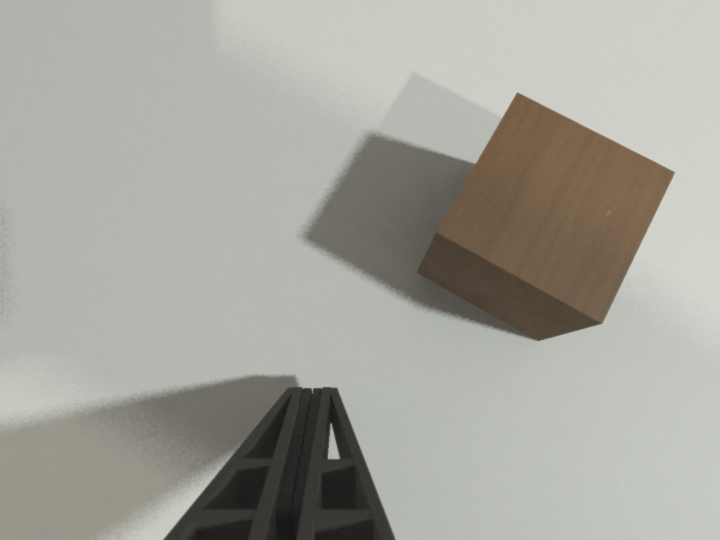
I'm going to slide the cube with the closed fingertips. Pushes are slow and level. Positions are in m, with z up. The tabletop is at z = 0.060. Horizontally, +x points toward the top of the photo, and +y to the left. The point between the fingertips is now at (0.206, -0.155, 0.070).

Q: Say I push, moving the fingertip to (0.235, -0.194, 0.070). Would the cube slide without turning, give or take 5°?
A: Yes.
